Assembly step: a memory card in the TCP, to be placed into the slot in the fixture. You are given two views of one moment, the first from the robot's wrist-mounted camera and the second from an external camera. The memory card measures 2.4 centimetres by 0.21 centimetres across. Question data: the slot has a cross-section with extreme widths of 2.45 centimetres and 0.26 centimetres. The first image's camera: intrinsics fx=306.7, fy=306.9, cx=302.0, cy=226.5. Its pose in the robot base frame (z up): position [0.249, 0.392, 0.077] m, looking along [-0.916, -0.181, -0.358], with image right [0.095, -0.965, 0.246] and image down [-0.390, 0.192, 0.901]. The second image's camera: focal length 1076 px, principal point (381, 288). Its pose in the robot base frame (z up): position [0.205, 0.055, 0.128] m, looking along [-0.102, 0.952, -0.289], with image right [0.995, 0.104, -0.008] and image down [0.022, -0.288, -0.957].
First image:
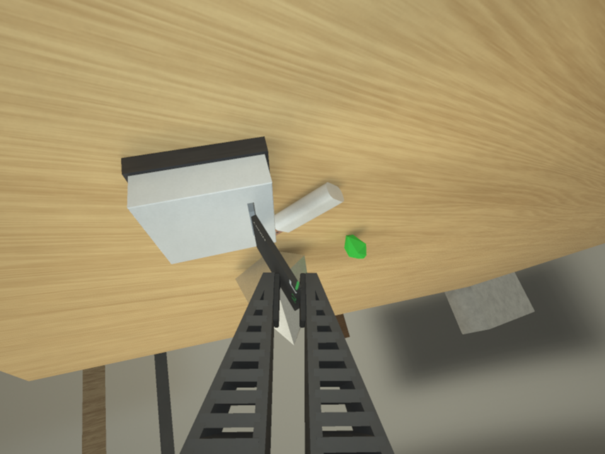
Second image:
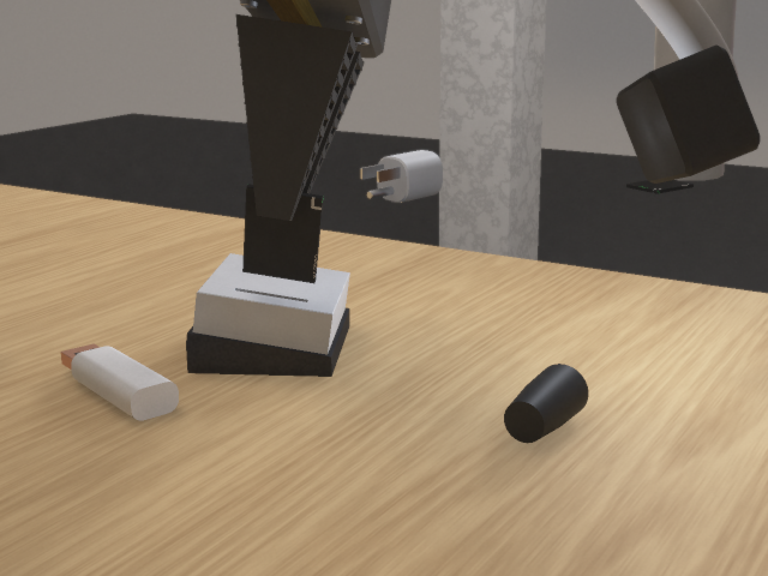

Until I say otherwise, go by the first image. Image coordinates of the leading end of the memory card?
(256, 231)
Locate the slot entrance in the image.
(253, 220)
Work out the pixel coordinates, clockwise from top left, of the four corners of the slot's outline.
(247, 203), (253, 202), (259, 234), (253, 235)
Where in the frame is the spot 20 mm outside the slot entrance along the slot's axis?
(263, 263)
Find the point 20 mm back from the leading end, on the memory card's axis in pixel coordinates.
(281, 272)
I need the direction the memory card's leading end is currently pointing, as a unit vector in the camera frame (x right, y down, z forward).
[-0.52, -0.74, 0.42]
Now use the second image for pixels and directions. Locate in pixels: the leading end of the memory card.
(279, 276)
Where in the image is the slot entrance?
(271, 295)
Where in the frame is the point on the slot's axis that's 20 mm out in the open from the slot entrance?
(278, 236)
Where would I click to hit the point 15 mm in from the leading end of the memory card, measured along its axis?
(281, 237)
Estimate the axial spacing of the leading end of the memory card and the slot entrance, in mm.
6.8
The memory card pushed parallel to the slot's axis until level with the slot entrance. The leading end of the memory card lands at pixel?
(276, 296)
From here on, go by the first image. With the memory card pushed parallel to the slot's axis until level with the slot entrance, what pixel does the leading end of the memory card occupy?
(253, 217)
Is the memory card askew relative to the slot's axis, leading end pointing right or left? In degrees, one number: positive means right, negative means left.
-17
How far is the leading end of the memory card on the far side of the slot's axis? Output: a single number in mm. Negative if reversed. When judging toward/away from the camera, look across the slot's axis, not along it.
-1.9
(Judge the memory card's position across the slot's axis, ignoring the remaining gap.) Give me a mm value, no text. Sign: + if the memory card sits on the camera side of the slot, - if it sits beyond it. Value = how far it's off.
1.9
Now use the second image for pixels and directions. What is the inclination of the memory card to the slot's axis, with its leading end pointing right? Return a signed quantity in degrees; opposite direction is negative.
2
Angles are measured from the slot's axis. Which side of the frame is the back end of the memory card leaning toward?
Left
